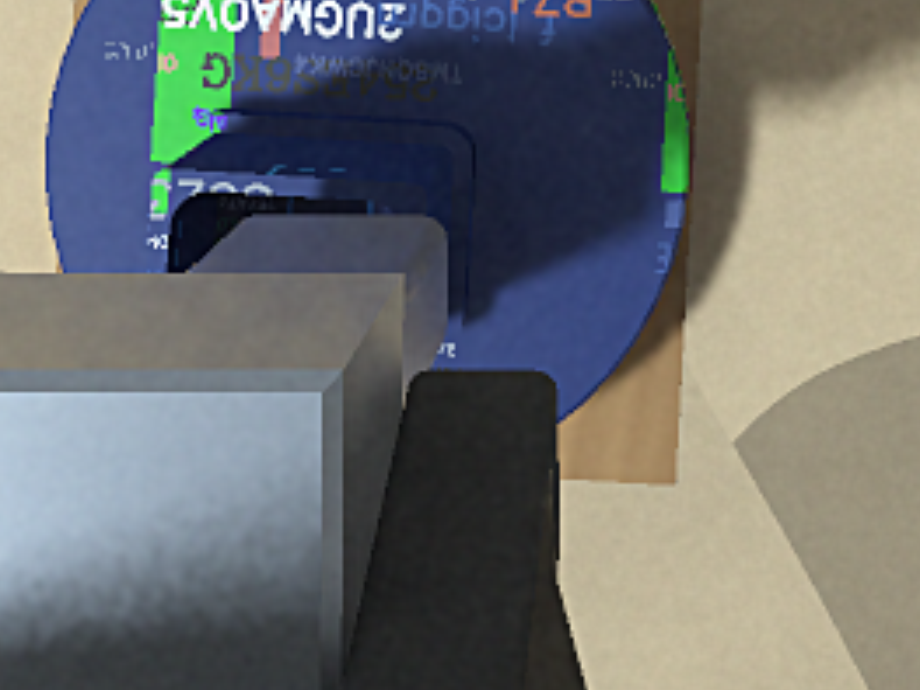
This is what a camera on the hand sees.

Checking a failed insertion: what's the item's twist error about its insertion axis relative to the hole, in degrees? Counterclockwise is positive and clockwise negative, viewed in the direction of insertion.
3°
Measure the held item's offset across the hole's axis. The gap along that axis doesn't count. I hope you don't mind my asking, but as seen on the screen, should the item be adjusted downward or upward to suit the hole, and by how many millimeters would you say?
Downward, 1 mm
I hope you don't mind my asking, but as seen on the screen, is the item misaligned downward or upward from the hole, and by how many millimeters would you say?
Upward, 1 mm
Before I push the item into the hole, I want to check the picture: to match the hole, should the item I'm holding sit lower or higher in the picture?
lower
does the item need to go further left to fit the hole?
yes
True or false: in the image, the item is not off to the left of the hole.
True
